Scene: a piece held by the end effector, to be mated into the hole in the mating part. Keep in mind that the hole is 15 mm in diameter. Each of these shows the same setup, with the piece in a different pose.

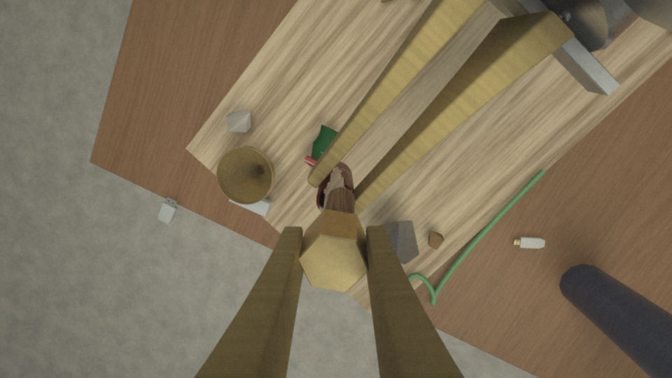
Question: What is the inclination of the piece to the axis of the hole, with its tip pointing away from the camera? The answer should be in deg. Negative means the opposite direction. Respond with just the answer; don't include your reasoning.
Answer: -4.2
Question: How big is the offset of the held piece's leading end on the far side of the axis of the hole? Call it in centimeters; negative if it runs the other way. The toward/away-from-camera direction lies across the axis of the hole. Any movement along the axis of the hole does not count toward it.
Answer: -0.07

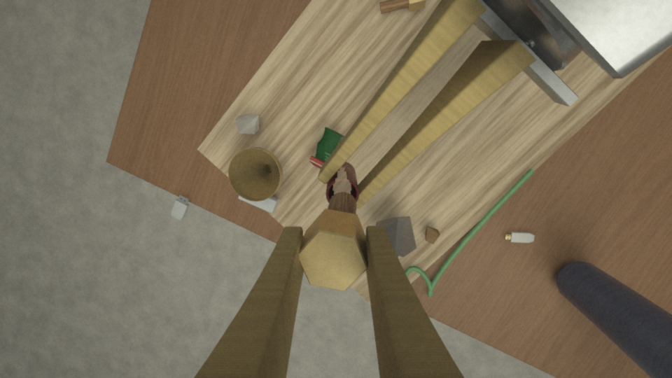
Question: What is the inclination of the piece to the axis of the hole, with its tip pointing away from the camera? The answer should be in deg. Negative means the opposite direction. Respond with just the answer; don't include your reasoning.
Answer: -0.1
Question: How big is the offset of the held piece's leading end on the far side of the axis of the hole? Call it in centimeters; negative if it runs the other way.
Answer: -0.48

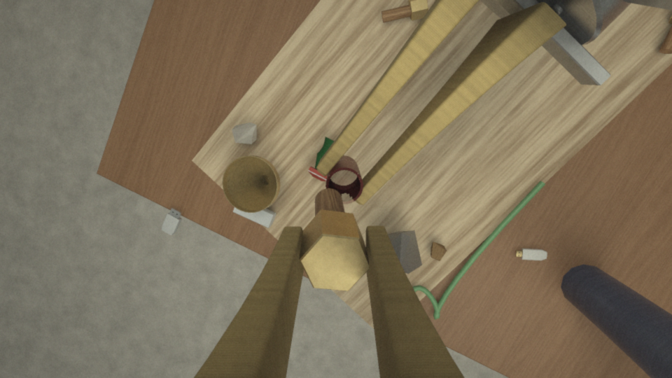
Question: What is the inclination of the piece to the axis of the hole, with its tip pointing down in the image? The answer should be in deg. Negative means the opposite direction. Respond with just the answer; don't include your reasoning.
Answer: -7.6
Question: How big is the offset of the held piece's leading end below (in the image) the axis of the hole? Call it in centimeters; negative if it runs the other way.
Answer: 0.49

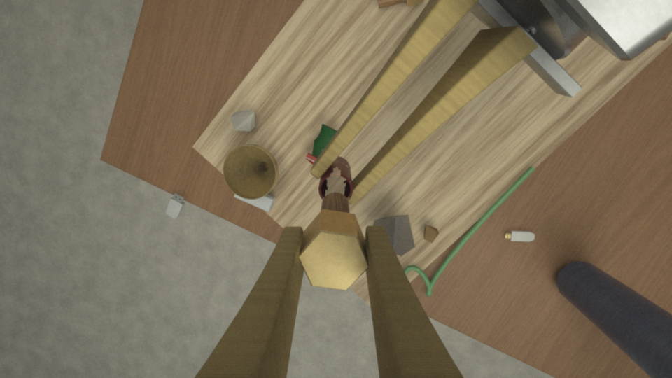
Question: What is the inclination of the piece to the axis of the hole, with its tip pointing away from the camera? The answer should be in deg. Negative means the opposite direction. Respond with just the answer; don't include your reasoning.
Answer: 0.0
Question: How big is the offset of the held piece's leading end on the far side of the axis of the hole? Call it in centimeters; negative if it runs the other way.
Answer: 0.00

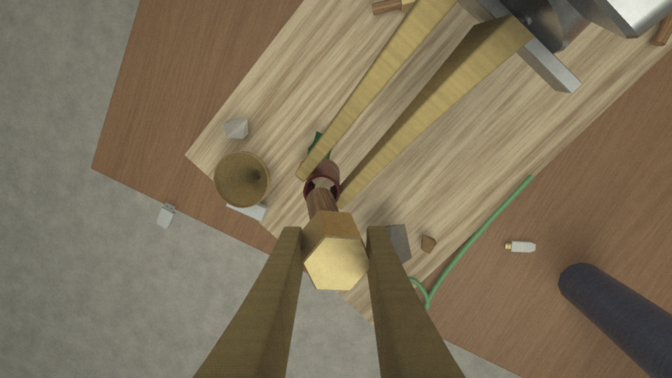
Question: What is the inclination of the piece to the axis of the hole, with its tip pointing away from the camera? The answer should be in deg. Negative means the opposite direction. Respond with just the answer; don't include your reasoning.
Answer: -4.7
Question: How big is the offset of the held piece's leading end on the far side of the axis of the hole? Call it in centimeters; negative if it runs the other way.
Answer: 0.00

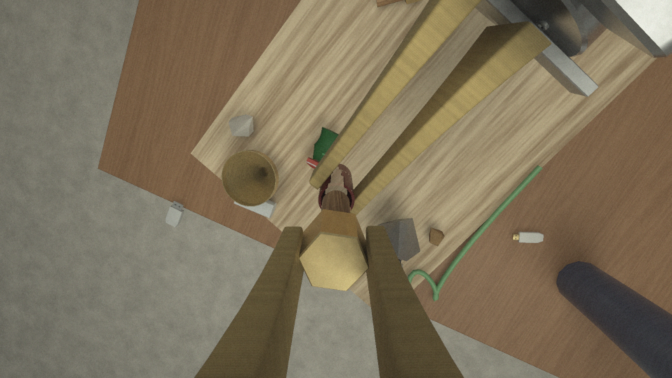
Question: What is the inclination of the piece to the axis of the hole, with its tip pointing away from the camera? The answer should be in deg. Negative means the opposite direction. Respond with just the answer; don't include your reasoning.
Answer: -1.6
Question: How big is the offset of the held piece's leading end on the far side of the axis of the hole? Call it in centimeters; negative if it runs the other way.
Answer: -0.27

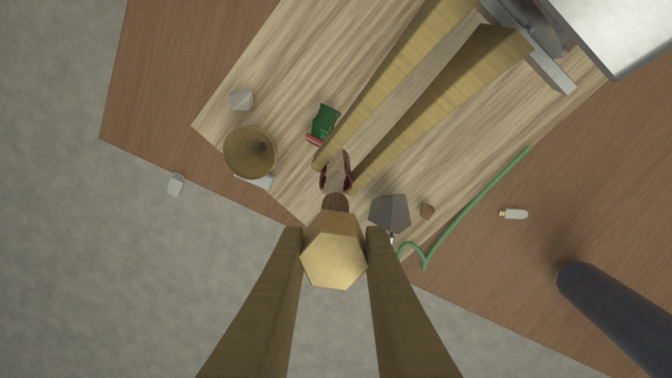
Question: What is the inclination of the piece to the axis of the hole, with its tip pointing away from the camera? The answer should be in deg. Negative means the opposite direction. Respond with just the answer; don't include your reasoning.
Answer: 5.2
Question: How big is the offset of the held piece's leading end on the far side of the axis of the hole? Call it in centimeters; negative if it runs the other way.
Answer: -0.17

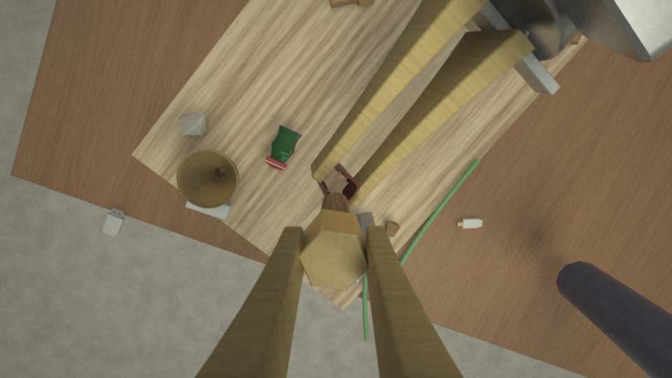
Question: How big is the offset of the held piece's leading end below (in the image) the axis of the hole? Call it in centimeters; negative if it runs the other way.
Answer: 0.01
